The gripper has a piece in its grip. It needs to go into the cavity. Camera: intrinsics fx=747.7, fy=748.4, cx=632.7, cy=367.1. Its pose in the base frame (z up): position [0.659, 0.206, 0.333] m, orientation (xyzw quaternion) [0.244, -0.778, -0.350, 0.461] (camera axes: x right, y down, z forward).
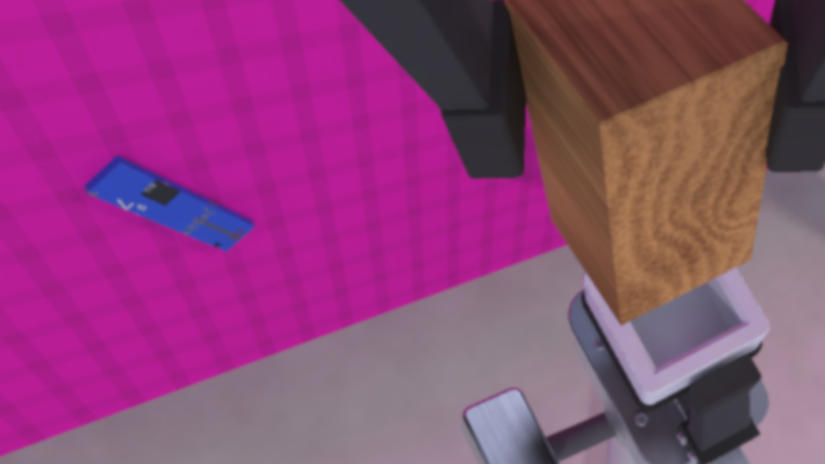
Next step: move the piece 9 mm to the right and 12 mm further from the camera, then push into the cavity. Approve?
Not yet. Swing the piece's back end 6° to the right and 15° nearer to the camera, pivoting on its tip. Then make that move, and push it straight in.
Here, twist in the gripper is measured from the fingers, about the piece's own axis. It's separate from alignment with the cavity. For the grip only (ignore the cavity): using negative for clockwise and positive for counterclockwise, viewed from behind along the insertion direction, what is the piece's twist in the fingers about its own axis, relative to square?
29°
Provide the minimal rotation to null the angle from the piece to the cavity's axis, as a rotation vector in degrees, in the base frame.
[-8, -12, 6]
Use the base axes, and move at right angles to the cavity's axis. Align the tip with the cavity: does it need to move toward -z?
yes
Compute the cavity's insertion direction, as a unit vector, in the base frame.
[-0.87, 0.46, -0.17]
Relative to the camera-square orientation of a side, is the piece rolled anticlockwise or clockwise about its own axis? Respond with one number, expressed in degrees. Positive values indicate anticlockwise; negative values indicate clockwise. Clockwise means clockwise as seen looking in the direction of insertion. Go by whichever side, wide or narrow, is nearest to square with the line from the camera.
28
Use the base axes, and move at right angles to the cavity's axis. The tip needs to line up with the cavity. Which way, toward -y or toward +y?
-y
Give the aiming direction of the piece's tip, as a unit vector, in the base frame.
[-0.83, 0.55, 0.09]
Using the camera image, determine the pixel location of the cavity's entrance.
(675, 301)
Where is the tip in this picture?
(649, 240)
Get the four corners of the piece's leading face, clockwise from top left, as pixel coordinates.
(551, 221), (674, 164), (750, 260), (621, 326)
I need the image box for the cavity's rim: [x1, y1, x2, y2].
[608, 238, 743, 367]
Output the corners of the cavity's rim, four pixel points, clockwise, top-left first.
(608, 282), (694, 238), (743, 321), (656, 367)
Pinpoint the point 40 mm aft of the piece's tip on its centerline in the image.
(643, 74)
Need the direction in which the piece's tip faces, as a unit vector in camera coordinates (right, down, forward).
[0.04, 0.46, 0.89]
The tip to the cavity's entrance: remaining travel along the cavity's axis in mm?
73 mm
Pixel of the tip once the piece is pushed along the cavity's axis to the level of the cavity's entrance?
(640, 334)
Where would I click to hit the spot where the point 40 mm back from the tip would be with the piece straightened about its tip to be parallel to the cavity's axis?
(658, 135)
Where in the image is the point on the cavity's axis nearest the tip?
(701, 192)
